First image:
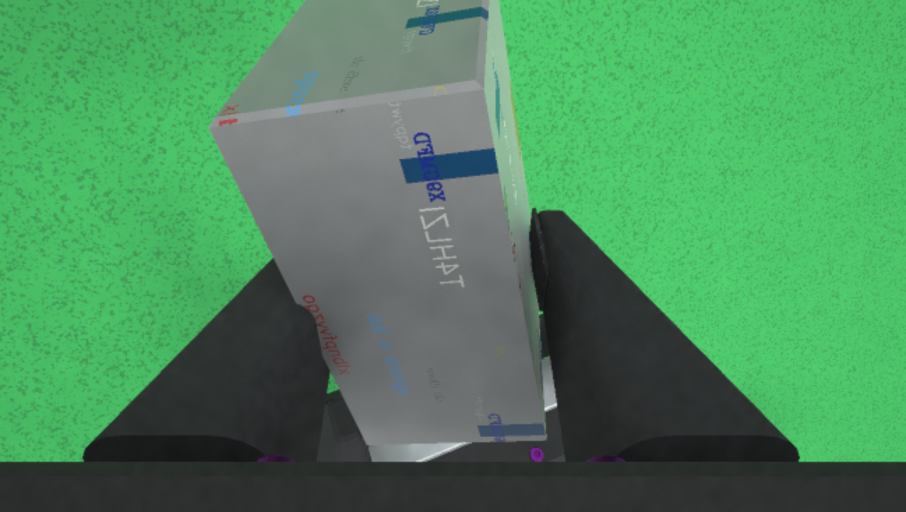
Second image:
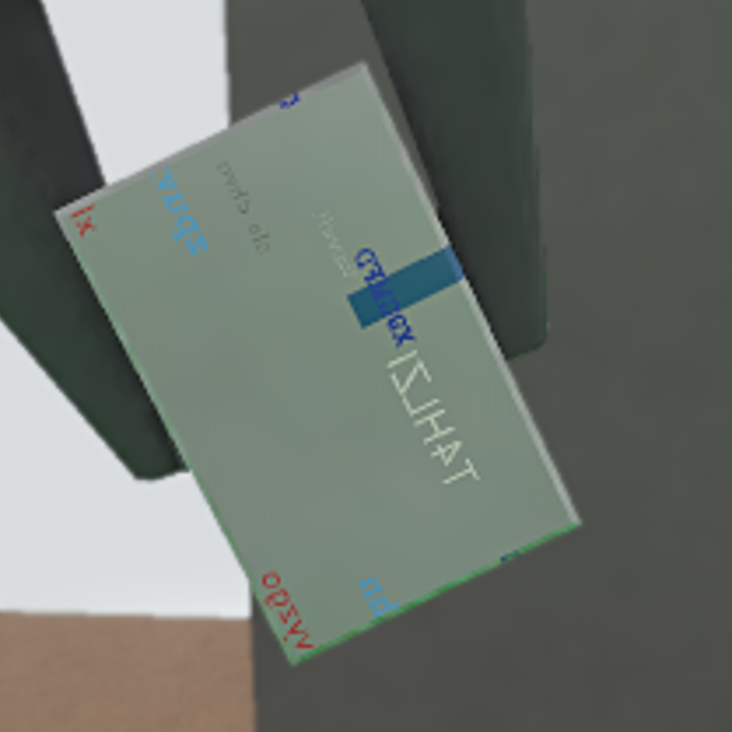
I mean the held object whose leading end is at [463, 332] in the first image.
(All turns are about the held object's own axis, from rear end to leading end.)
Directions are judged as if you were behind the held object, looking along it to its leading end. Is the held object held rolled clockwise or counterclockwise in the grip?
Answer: Clockwise
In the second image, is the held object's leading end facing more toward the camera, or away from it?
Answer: Toward
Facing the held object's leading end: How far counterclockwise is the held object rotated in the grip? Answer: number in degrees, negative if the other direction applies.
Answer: +5
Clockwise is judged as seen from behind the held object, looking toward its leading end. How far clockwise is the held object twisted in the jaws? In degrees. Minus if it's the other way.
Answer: +5
